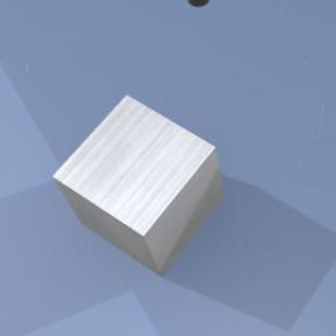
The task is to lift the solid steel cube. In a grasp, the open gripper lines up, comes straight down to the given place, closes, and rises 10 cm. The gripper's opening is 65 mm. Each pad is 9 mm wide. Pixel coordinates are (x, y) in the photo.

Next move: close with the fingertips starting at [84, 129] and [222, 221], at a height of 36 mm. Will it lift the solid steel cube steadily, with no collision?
Yes
